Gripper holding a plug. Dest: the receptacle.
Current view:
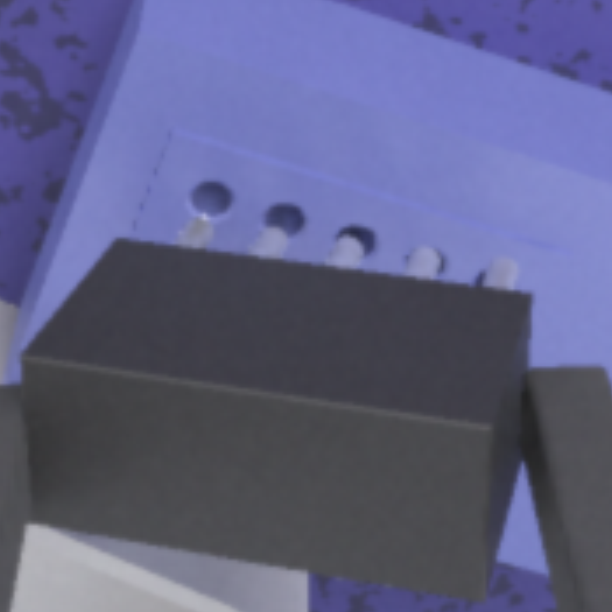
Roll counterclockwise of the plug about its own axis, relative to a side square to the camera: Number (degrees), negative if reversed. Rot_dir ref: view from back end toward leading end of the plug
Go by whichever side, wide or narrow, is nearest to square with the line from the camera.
23
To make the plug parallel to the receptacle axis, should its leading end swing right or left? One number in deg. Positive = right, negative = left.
-15
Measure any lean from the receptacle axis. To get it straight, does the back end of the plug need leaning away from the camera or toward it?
Away from the camera
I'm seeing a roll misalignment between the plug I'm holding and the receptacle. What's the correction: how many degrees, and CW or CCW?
21° CW
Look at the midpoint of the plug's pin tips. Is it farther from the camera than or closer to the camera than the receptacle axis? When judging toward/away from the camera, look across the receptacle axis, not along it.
closer
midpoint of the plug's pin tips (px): (347, 285)
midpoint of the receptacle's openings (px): (341, 275)
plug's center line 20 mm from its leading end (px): (294, 388)
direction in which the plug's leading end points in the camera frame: [0.24, -0.28, 0.93]
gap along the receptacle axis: 5.4 mm
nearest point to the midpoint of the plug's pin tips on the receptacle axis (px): (342, 306)
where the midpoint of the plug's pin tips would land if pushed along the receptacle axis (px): (346, 254)
